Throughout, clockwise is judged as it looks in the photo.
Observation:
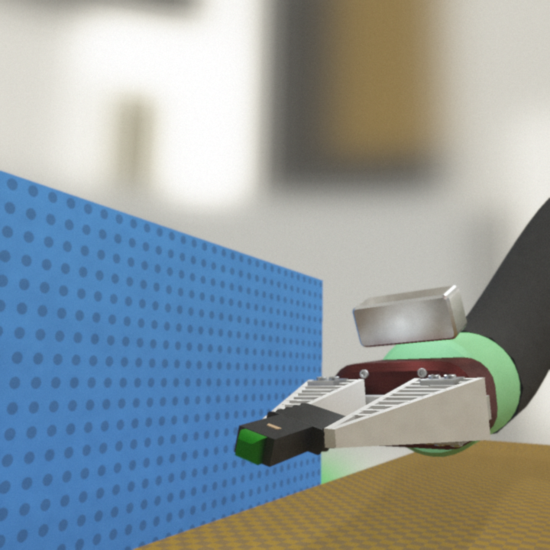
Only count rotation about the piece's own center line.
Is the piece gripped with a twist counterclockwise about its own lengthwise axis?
no
